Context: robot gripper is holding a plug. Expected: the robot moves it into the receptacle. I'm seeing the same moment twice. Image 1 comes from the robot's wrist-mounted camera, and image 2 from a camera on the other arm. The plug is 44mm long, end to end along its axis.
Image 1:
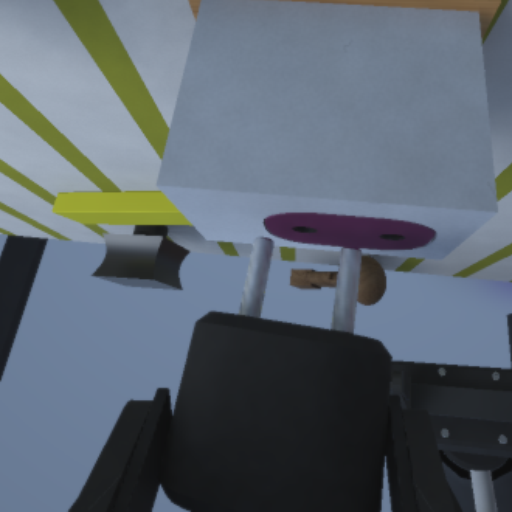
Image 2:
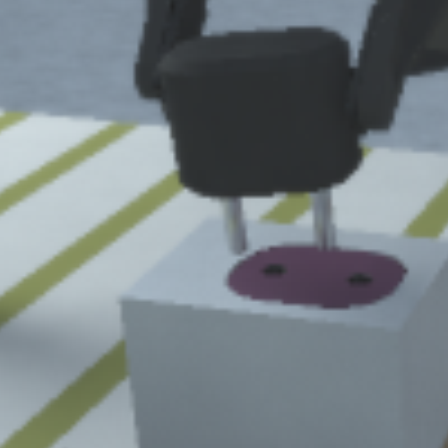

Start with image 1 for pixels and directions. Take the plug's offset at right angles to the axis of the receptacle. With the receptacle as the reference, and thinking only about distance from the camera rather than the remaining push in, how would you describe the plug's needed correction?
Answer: Further from the camera
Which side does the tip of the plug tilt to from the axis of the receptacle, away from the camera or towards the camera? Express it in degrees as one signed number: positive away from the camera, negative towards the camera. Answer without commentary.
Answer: 0
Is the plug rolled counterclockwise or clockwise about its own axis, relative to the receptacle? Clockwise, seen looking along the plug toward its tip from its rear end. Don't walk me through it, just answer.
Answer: Counterclockwise
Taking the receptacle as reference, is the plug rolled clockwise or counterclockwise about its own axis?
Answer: Counterclockwise
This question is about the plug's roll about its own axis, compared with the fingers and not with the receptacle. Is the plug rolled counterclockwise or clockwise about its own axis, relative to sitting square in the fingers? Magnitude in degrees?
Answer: Counterclockwise, 13°
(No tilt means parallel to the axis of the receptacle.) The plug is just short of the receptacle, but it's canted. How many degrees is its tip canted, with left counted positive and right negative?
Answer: -4°
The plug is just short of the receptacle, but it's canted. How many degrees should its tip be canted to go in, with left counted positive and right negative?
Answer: +4°
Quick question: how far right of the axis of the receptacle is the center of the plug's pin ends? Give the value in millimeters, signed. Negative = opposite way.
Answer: -8.6
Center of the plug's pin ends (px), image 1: [307, 243]
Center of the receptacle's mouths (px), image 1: [348, 233]
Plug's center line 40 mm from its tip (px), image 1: [269, 480]
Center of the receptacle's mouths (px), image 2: [316, 274]
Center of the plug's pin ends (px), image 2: [282, 249]
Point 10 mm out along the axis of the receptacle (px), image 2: [314, 230]
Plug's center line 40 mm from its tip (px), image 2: [256, 64]
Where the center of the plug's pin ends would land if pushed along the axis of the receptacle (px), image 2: [283, 264]
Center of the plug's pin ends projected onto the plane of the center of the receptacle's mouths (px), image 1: [308, 226]
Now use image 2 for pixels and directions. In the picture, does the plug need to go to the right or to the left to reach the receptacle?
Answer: It needs to go to the right.
